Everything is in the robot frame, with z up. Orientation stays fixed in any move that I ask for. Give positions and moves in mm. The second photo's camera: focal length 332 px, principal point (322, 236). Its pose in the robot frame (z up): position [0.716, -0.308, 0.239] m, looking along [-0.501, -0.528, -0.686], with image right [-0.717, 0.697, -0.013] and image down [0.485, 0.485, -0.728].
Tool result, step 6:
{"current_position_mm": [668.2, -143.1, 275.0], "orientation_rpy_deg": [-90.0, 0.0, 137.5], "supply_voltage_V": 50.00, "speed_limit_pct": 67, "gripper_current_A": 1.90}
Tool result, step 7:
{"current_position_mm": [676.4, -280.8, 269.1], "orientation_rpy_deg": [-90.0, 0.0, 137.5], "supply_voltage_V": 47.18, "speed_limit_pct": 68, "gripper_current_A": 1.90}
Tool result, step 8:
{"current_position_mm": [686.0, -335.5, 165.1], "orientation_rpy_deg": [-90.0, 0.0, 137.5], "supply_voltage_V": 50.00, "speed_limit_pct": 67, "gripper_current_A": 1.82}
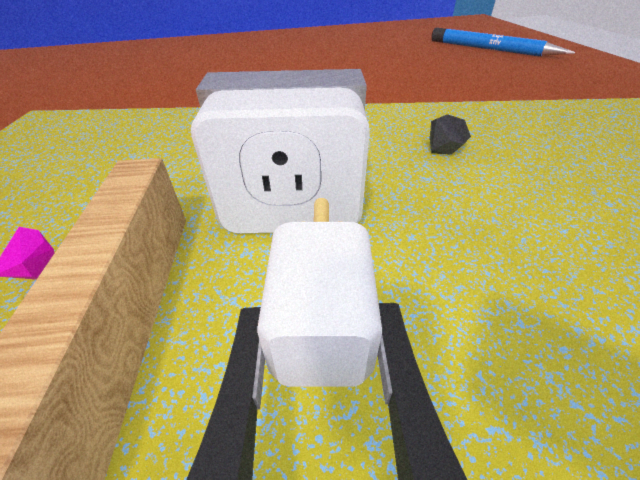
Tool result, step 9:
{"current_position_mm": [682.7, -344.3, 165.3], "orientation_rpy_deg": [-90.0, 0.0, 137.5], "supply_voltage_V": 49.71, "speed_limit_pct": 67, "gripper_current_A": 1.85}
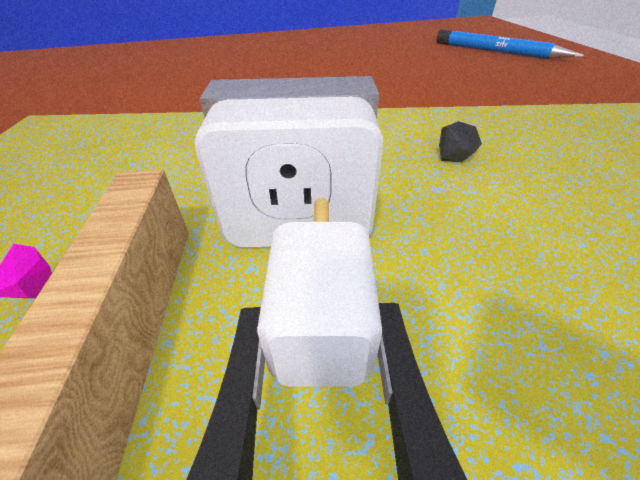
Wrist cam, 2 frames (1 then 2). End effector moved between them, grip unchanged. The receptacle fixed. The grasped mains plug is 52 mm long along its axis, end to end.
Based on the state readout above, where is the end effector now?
[682.7, -344.3, 165.3]
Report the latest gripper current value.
1.85 A
